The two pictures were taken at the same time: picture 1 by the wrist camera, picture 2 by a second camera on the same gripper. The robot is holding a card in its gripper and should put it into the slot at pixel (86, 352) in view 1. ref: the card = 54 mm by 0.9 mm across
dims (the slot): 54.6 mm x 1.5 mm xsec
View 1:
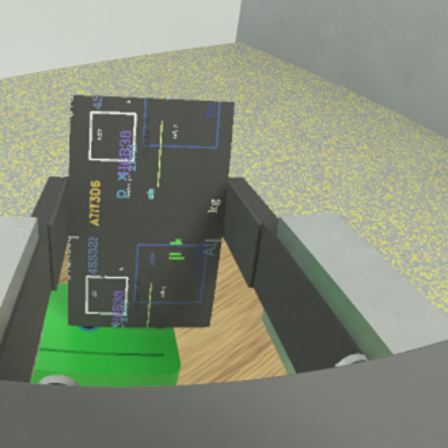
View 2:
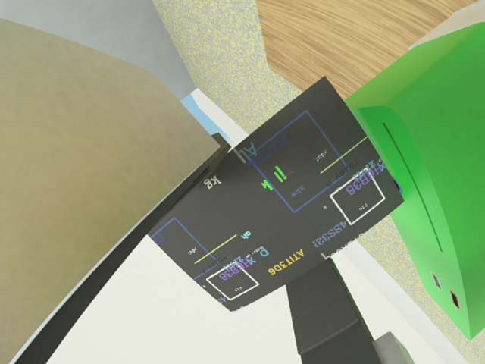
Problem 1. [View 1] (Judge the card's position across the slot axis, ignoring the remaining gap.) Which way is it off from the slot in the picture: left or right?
Right

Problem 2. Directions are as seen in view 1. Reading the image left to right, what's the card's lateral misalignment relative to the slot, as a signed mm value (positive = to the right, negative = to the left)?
+18 mm

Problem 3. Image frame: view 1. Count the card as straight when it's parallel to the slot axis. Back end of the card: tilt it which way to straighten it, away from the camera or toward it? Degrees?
Toward the camera, 4°

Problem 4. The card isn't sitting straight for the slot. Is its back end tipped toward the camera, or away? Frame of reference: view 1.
Away

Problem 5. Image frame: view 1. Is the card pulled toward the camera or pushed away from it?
pushed
